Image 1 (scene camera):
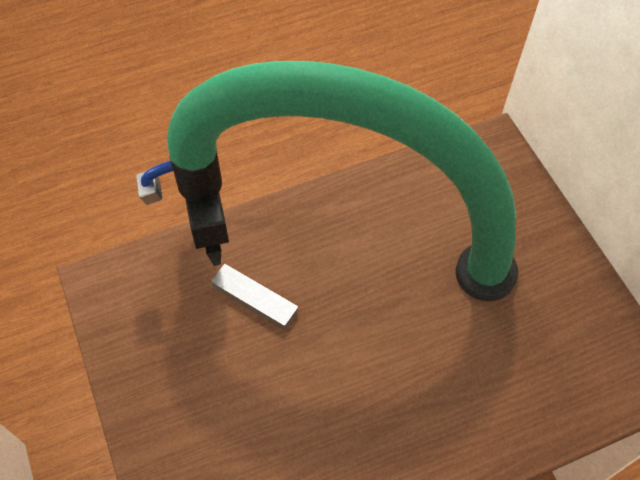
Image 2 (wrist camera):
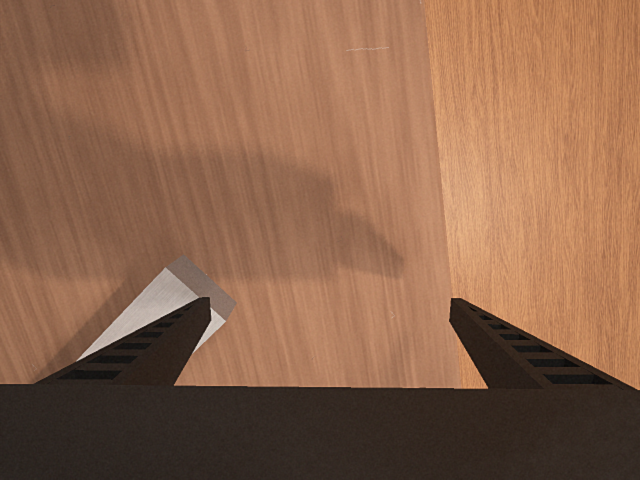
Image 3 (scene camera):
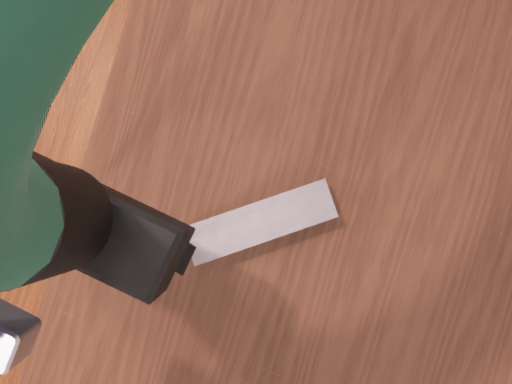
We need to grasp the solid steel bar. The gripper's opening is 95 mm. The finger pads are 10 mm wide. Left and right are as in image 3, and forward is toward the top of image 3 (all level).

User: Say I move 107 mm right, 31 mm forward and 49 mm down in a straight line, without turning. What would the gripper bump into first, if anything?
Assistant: The solid steel bar
